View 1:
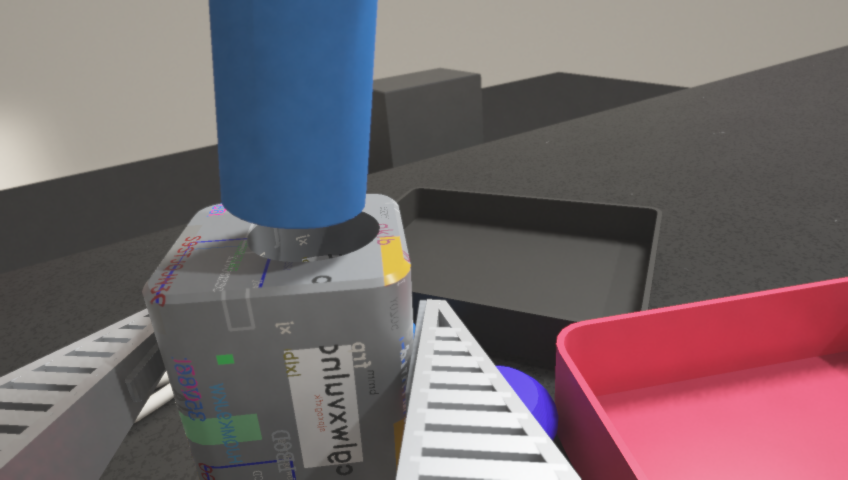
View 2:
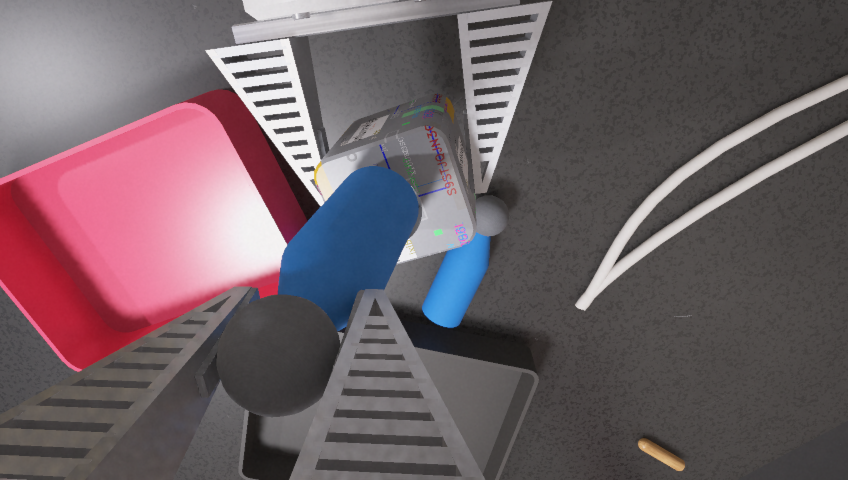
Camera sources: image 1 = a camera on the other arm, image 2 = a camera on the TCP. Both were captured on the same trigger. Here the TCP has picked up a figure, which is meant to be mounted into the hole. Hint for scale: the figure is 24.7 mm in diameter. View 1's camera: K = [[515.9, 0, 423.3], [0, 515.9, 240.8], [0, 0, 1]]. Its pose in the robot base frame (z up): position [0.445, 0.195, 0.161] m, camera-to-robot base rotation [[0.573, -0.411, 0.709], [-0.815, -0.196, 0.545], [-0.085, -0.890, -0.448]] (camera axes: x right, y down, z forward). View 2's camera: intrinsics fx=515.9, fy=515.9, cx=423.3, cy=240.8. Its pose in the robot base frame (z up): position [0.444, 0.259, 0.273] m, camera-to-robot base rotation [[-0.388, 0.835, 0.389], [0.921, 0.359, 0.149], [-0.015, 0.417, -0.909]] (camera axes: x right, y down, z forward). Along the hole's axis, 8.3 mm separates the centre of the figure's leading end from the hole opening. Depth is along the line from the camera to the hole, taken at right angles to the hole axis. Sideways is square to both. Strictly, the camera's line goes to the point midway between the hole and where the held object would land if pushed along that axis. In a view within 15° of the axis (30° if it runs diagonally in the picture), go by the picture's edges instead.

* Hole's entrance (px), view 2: (382, 210)
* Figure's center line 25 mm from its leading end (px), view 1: (295, 54)
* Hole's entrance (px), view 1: (314, 231)
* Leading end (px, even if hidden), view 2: (378, 204)
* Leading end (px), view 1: (295, 201)
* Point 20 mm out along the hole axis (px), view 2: (372, 238)
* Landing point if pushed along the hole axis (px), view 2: (382, 194)
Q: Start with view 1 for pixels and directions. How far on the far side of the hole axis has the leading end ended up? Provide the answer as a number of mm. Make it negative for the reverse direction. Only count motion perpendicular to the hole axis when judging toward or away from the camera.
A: -5
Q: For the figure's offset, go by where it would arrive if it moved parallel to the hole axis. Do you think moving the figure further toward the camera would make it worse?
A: Yes
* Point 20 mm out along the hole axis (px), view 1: (301, 129)
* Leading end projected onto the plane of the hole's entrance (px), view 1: (301, 243)
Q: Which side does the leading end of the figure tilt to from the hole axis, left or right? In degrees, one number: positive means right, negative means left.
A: -7
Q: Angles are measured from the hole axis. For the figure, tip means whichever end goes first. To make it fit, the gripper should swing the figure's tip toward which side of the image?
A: Right
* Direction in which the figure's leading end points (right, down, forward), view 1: [-0.10, 0.90, 0.42]
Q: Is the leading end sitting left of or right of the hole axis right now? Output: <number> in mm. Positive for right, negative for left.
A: -3
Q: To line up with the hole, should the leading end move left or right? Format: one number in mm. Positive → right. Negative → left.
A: +3
